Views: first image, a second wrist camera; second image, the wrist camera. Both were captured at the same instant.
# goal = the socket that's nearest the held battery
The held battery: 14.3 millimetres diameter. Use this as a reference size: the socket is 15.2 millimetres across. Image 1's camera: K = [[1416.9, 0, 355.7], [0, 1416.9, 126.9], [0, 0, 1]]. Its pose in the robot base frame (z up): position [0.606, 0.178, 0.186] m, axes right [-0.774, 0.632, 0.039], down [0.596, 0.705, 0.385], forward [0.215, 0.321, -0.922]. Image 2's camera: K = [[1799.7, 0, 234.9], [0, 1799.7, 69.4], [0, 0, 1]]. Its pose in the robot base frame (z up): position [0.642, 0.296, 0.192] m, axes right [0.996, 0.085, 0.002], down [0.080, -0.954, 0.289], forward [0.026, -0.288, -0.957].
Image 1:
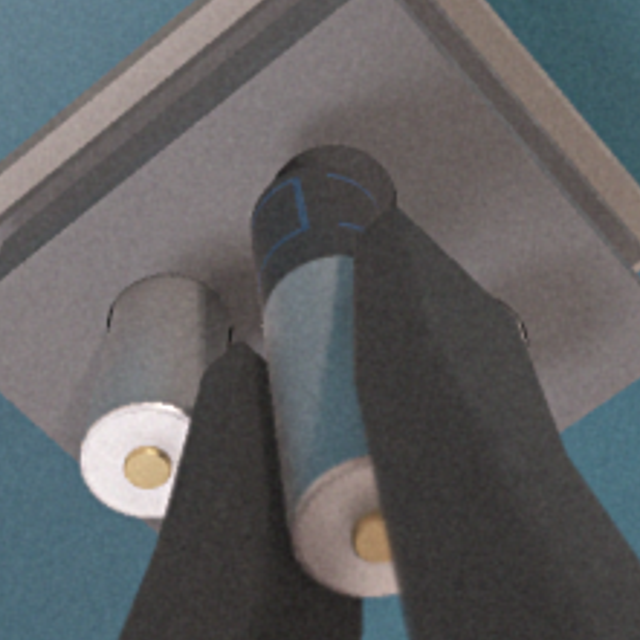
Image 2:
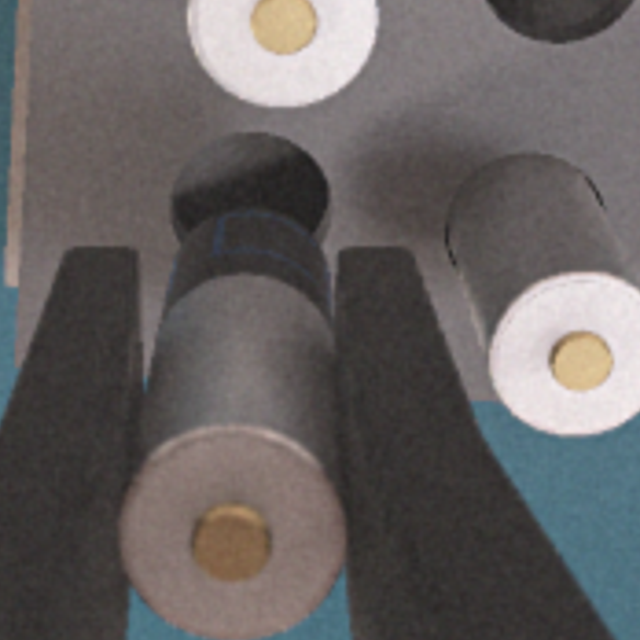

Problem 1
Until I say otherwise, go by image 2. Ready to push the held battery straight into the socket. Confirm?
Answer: No. Swing the held battery's tail end 6° away from the camera, pivoting on its tip. Move the held battery 3.3 mm toward the camera. Then push it straight in.
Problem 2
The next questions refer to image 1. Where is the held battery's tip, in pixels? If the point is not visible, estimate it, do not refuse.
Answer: (314, 222)
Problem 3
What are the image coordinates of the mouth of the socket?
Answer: (332, 204)
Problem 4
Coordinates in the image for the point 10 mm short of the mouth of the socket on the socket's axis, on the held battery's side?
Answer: (334, 243)
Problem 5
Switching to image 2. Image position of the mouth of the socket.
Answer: (251, 208)
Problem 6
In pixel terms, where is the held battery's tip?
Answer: (250, 283)
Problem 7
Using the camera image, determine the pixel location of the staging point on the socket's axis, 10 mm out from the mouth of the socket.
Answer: (252, 250)
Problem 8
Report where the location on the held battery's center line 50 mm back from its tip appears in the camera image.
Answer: (231, 537)
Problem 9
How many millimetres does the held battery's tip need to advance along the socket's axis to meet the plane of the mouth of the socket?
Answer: 9.7 mm
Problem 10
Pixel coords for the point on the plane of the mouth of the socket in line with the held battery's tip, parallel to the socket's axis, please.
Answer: (249, 241)
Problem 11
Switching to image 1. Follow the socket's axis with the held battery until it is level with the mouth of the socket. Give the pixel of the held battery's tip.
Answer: (313, 185)
